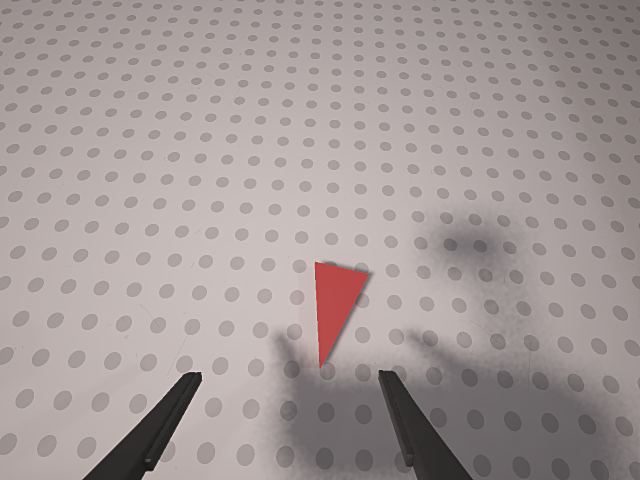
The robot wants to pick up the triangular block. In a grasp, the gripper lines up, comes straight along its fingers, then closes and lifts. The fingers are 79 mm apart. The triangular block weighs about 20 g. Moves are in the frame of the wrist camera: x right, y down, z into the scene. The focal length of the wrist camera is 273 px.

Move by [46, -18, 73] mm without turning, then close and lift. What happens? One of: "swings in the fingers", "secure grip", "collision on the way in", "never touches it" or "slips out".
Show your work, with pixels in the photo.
Open fingertips: [310, 299] and [420, 299]
Their height above the table: 10 mm
Way in: clear.
The fingers overlap it by 10 mm from their tips.
Width at the pads: 29 mm
Once gripped, the pads press on it about 15° from head-on.
Weight: about 20 g
Center of mass: [334, 300]
The pads can hold that.
Answer: secure grip

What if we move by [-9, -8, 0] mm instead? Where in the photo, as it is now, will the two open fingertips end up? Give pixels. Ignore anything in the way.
[181, 358] and [358, 356]

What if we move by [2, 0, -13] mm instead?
[194, 391] and [390, 389]

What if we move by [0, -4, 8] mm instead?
[209, 358] and [374, 357]

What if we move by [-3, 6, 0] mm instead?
[196, 388] and [372, 386]
